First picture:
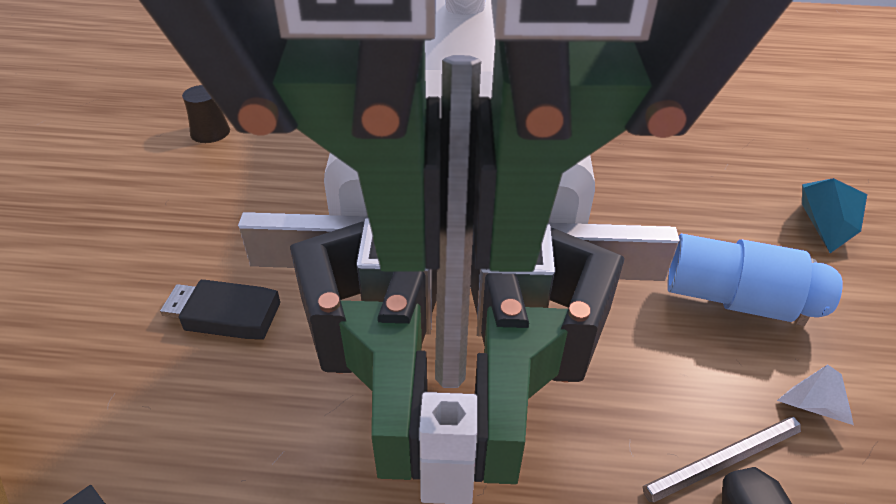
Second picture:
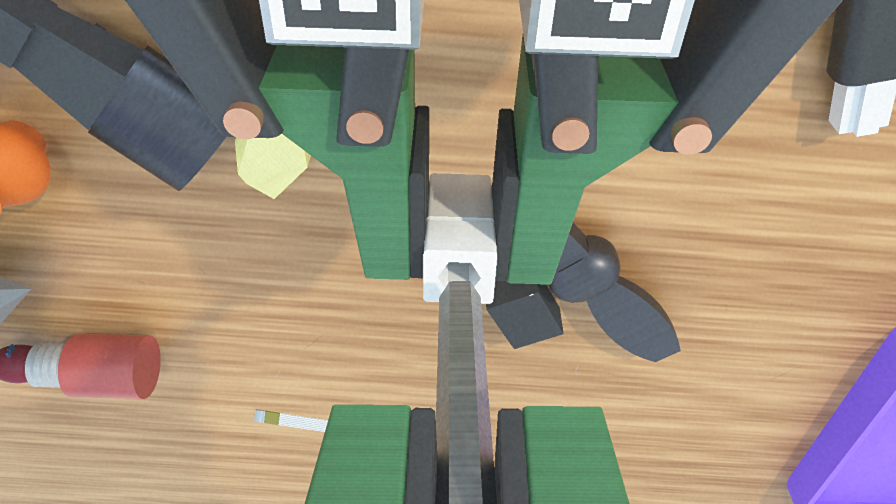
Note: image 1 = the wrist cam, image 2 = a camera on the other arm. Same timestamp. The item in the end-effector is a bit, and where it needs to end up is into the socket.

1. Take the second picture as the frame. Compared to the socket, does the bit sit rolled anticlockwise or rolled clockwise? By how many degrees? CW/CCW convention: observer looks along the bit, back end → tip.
2.4° anticlockwise
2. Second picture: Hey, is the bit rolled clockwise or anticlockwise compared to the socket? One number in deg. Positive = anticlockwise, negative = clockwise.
2.4
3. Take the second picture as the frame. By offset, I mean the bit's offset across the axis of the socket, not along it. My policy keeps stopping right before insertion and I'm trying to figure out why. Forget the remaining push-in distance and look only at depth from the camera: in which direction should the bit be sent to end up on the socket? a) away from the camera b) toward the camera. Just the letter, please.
a
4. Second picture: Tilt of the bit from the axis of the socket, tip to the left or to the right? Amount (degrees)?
0.7° left
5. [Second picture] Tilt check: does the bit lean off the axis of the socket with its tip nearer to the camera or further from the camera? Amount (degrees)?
9.2° further
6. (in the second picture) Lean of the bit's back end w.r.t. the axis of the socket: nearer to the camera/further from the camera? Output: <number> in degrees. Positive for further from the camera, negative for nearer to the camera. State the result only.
-9.2
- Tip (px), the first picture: (450, 380)
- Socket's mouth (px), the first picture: (449, 413)
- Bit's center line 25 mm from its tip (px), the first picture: (454, 265)
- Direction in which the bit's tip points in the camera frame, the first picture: [-0.03, 0.88, 0.47]
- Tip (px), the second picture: (459, 295)
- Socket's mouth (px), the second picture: (459, 277)
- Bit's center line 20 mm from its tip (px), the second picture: (462, 384)
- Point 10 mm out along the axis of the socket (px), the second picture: (459, 322)
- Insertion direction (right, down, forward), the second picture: [0.01, -0.59, 0.81]
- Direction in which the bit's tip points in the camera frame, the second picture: [0.00, -0.45, 0.89]
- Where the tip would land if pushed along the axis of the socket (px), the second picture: (459, 266)
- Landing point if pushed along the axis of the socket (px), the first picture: (449, 404)
